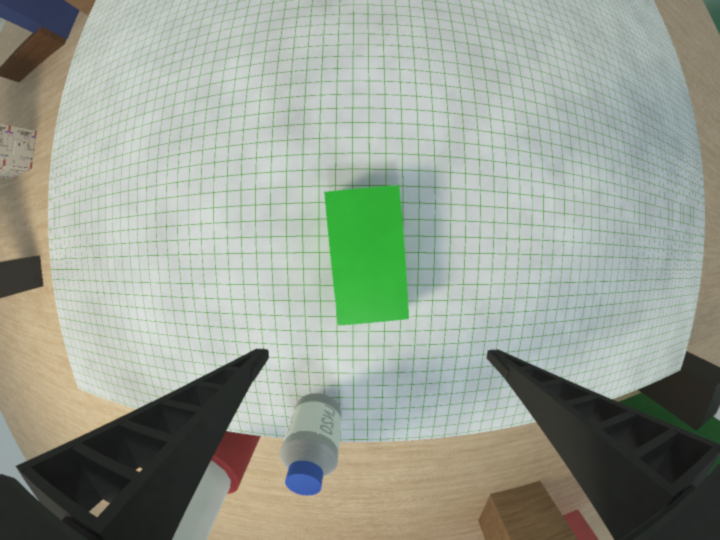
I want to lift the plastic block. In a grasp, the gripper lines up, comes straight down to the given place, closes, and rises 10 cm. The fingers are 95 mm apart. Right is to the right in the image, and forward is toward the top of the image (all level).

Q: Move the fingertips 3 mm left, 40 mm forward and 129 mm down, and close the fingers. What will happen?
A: It's held firmly, and lifts cleanly.

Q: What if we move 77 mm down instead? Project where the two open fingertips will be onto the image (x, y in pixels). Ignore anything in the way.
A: (302, 305) and (441, 307)

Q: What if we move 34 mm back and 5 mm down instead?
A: (279, 410) and (472, 409)
